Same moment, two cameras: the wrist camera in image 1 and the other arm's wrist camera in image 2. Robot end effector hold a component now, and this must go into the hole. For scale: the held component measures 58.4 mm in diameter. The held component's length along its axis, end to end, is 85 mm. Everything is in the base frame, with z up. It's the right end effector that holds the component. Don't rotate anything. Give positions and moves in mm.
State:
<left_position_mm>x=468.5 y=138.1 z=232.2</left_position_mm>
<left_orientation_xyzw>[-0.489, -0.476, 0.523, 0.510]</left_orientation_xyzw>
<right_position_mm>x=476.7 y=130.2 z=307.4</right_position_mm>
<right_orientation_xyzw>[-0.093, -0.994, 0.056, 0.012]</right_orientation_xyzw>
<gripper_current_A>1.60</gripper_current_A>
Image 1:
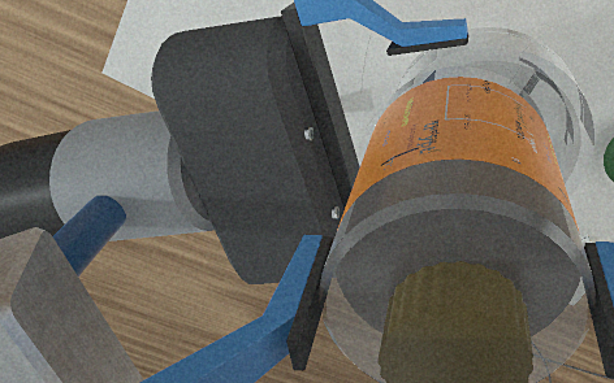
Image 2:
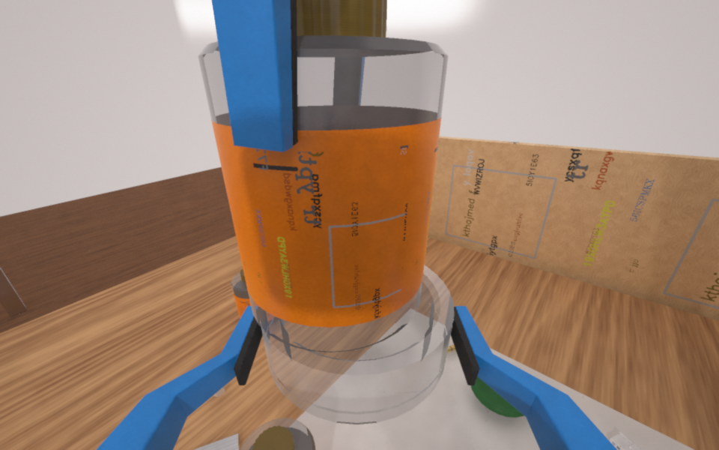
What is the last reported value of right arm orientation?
[-0.093, -0.994, 0.056, 0.012]
